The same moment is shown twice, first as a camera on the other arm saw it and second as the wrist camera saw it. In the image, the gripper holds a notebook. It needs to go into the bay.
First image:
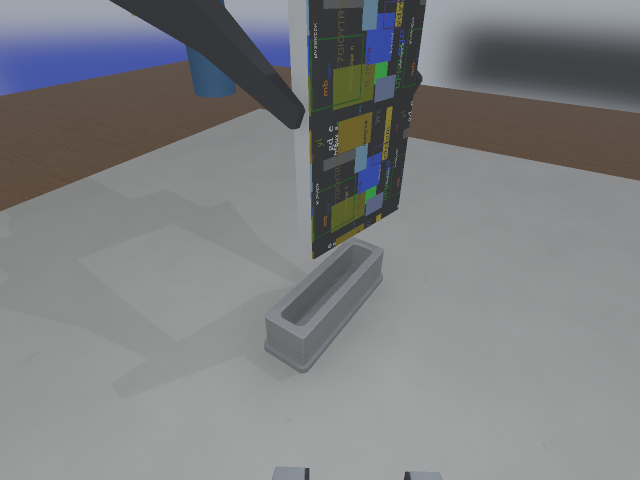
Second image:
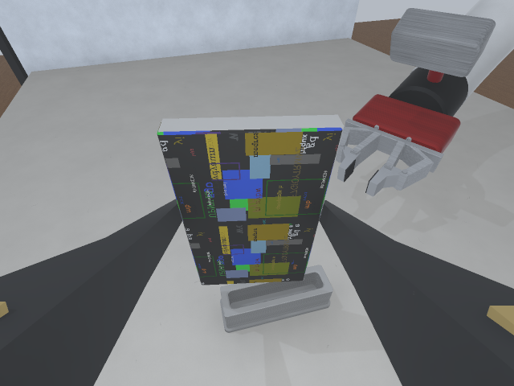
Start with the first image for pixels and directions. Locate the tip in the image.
(353, 229)
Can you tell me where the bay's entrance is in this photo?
(331, 278)
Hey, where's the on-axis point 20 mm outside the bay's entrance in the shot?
(332, 251)
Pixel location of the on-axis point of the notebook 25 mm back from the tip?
(355, 191)
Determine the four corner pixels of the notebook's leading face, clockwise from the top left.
(300, 253), (385, 205), (397, 210), (312, 260)
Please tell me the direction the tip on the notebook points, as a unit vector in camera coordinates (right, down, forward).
[0.01, 0.82, 0.57]
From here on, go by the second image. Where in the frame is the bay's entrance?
(276, 288)
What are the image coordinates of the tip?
(252, 276)
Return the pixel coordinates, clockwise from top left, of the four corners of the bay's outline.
(227, 291), (317, 270), (325, 286), (230, 308)
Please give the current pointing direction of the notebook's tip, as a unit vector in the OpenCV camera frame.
[0.00, 0.69, 0.72]
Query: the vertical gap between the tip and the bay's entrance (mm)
24.7
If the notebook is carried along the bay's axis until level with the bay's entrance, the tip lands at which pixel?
(252, 292)
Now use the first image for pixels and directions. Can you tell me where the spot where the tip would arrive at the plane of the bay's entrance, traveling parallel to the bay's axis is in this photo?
(350, 261)
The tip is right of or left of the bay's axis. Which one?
right
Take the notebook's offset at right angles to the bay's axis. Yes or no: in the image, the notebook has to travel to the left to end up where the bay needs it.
Yes
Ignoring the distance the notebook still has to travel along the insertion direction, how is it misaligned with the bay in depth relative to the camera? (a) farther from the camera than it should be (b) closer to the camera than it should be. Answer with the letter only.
a
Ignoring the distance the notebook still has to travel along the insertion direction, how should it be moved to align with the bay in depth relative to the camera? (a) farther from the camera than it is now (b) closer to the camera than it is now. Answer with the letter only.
b
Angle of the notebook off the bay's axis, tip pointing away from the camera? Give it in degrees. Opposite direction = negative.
-1.0
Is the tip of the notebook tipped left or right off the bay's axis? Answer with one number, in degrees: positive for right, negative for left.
+1.6
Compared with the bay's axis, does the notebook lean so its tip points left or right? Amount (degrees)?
1.6 deg right
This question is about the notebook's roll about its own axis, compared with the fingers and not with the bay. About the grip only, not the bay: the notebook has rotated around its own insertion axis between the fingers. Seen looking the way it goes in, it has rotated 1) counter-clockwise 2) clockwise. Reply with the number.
1
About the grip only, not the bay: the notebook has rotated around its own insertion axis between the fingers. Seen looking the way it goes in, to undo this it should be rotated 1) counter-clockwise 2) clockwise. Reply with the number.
2
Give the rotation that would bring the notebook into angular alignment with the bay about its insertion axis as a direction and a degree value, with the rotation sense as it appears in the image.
anticlockwise 11.0 deg
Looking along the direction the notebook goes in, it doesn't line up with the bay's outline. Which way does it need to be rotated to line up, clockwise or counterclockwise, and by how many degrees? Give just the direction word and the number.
counterclockwise 11.0
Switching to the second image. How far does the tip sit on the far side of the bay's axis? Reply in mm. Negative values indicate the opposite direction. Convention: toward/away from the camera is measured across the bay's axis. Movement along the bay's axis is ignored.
-4.7
